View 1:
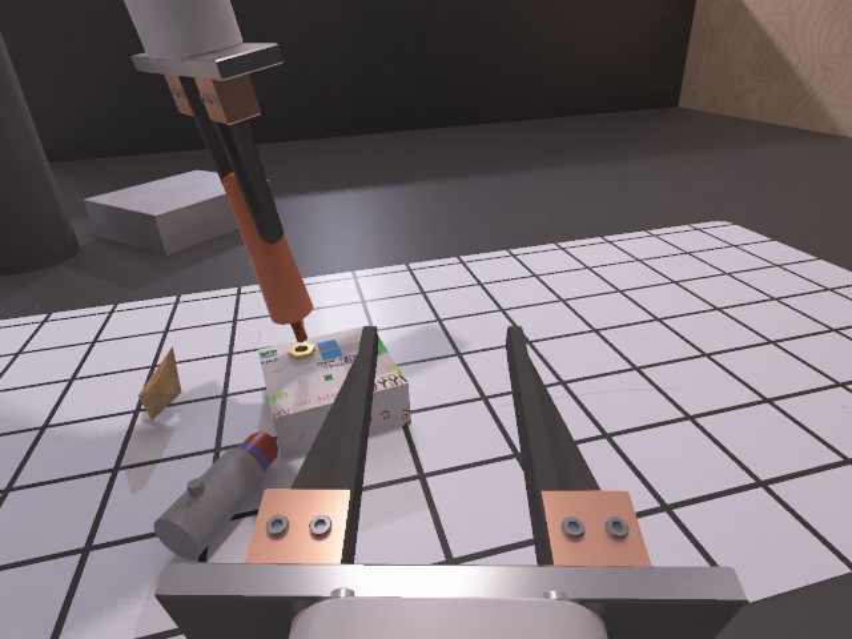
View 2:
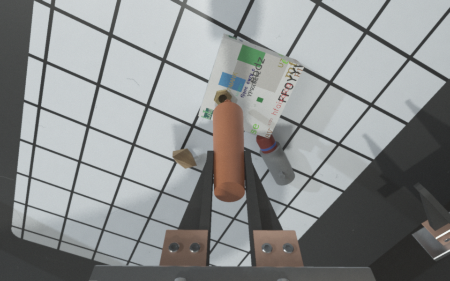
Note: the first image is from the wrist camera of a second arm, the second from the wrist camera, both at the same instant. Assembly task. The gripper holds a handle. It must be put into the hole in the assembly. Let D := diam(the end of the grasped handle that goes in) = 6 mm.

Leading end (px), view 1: (302, 339)
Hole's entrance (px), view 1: (301, 348)
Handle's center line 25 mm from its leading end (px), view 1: (287, 299)
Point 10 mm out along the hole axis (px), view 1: (298, 332)
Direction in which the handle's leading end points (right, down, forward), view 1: [0.17, 0.81, 0.57]
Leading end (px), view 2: (227, 102)
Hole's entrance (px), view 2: (222, 98)
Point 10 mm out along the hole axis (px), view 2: (222, 103)
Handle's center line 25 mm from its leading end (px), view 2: (228, 121)
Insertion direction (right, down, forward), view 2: [0.02, -0.50, 0.86]
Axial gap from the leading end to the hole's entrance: 8 mm
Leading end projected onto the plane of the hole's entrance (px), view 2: (227, 99)
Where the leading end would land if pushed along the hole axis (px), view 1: (304, 351)

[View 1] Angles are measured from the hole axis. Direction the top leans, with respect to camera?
Toward the camera.

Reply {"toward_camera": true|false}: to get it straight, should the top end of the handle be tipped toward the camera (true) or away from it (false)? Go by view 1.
{"toward_camera": false}

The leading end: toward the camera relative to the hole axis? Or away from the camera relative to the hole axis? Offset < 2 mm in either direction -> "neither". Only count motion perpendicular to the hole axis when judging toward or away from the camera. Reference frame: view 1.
Toward

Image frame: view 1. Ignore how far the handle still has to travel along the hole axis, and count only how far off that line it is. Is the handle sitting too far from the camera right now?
No

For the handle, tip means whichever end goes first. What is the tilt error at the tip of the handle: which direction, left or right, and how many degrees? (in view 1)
Right, 9°

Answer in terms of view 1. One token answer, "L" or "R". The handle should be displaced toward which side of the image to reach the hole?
L

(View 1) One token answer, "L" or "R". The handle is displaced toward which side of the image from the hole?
R

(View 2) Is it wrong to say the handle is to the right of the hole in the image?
No

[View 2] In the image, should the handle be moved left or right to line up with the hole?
Left
